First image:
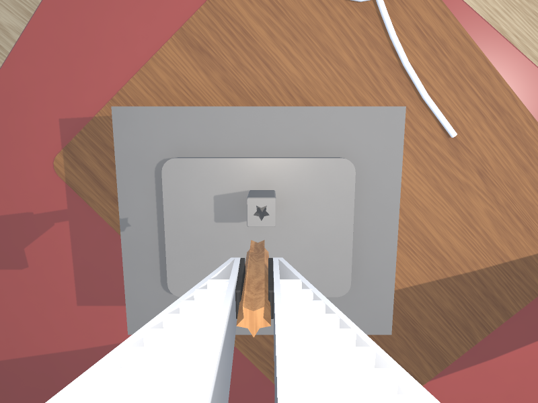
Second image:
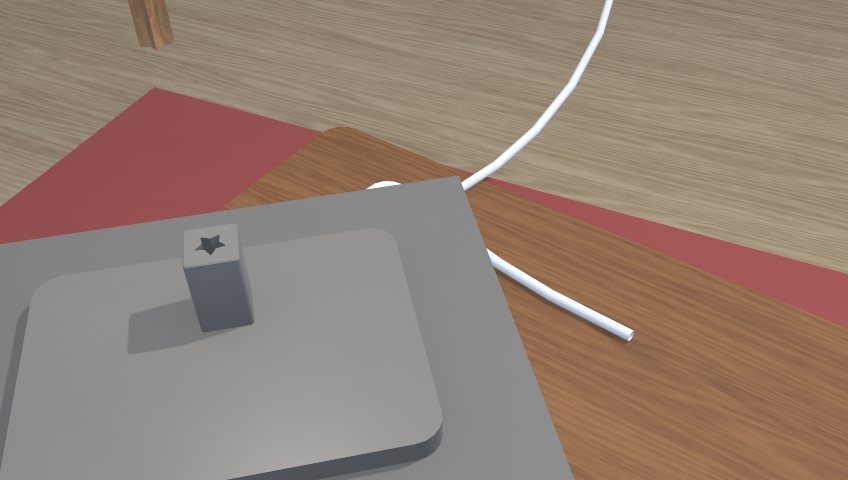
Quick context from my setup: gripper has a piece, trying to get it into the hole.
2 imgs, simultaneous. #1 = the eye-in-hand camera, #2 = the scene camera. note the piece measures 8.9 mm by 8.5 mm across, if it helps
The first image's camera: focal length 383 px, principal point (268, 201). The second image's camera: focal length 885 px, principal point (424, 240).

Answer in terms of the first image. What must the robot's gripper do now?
It's lined up and straight, so guide it straight in.

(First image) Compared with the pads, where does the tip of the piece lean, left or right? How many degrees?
Left, 1°
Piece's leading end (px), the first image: (257, 248)
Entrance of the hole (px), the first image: (261, 212)
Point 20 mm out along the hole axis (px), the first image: (260, 220)
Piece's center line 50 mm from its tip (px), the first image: (254, 302)
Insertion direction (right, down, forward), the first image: [0.00, -0.18, 0.98]
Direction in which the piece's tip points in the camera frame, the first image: [-0.01, -0.18, 0.98]
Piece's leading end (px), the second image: (157, 42)
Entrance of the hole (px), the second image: (210, 244)
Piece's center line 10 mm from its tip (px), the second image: (148, 6)
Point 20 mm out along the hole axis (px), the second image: (197, 195)
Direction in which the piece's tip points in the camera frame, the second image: [0.02, 0.75, 0.67]
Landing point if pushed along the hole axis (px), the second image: (209, 244)
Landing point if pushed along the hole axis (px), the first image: (261, 212)
